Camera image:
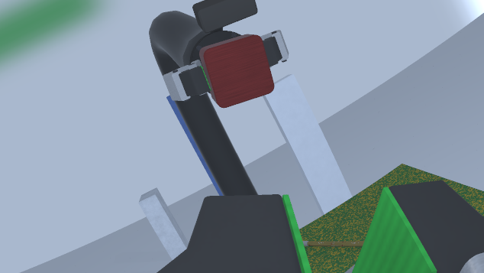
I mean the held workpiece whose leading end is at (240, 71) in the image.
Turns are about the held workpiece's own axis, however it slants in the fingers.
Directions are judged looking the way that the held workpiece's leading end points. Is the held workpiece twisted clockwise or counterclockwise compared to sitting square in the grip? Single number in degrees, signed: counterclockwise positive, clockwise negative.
4
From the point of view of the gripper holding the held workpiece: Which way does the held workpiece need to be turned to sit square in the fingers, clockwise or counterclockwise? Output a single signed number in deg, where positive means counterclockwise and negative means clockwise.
-4
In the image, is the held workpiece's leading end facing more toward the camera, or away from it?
Toward
